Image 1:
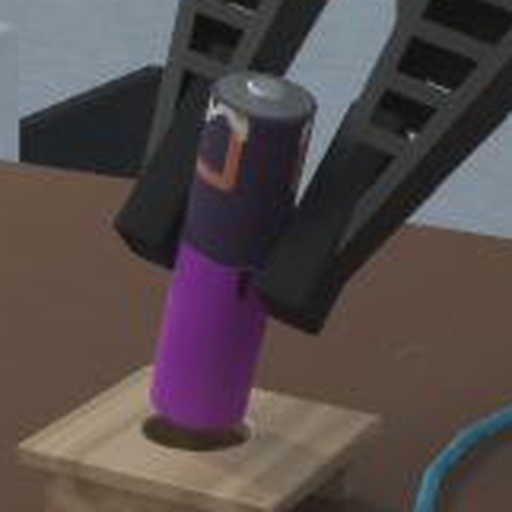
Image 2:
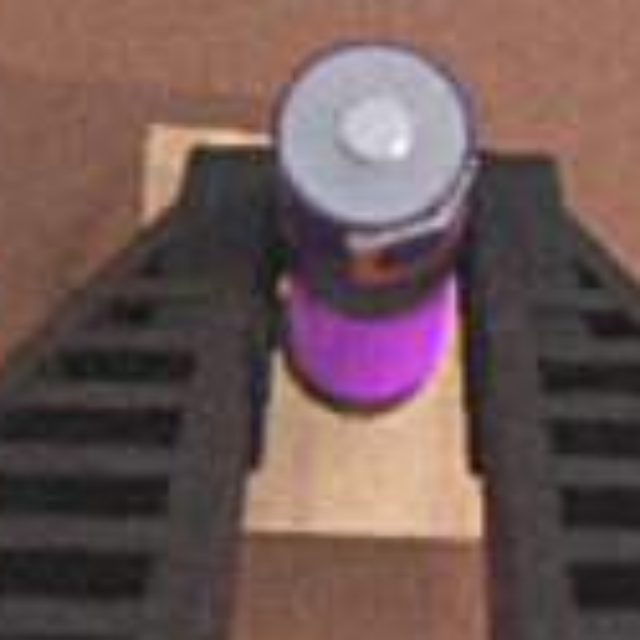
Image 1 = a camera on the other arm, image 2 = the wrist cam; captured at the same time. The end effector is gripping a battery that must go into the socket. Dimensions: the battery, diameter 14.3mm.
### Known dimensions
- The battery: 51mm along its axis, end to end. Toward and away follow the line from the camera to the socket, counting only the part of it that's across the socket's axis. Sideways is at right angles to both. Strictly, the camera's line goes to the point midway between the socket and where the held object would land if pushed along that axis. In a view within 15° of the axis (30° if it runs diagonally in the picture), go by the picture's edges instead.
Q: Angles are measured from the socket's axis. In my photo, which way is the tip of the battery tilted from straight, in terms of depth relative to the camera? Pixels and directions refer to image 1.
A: Away from the camera
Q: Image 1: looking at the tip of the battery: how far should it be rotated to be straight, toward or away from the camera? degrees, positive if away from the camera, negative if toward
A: -13°
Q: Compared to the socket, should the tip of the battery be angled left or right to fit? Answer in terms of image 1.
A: Right.
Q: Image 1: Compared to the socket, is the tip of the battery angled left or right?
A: Left.
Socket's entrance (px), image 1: [197, 428]
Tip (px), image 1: [197, 402]
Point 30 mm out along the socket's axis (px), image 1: [203, 229]
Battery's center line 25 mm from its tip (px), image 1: [230, 254]
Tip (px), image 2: [368, 323]
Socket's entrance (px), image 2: [357, 332]
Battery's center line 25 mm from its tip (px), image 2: [370, 242]
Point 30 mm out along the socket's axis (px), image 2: [446, 284]
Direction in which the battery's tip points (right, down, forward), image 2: [-0.03, 0.34, 0.94]
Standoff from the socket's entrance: 4 mm
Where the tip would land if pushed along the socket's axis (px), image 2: [357, 329]
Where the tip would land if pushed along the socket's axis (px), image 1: [196, 429]
